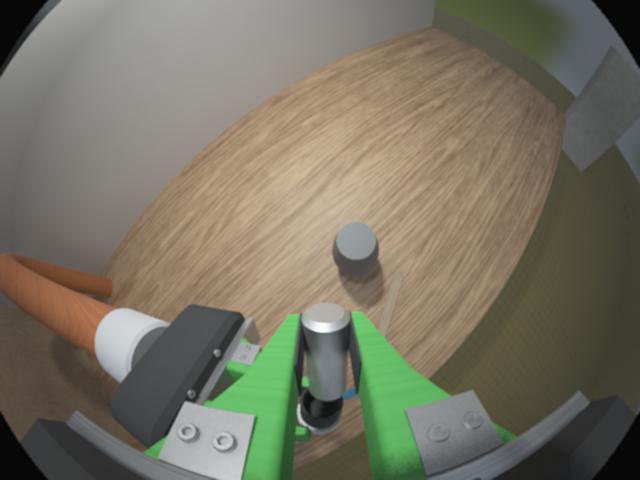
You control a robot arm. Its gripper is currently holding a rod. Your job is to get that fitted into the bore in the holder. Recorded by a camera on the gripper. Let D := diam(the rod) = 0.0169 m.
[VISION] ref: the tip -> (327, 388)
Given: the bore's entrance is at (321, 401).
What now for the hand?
Swing the rod's back end 7° right and 9° closer to the camera, pivoting on its tip. Move the rod 1.5 mm left and 1.5 mm closer to the camera. Then push it straight in.
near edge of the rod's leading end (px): (325, 399)
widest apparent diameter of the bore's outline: 39 px
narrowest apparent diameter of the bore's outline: 33 px
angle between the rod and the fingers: 90°
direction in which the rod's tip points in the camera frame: [0.04, 0.96, 0.27]
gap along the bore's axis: 12.6 mm
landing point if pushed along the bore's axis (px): (325, 398)
